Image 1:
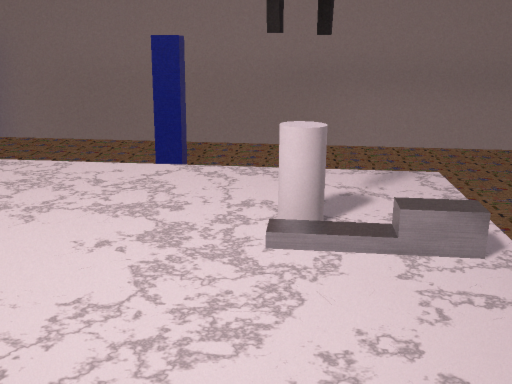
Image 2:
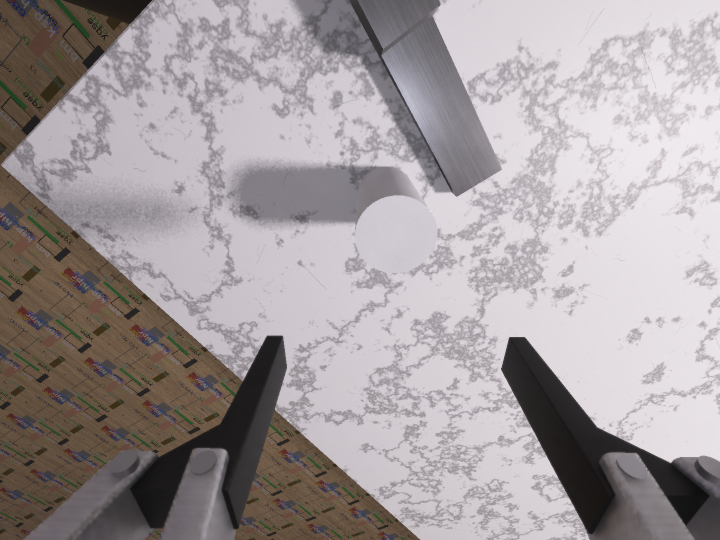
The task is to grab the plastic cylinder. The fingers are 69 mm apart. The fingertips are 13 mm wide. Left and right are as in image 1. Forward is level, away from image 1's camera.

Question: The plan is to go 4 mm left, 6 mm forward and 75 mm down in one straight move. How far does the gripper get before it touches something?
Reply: All the way
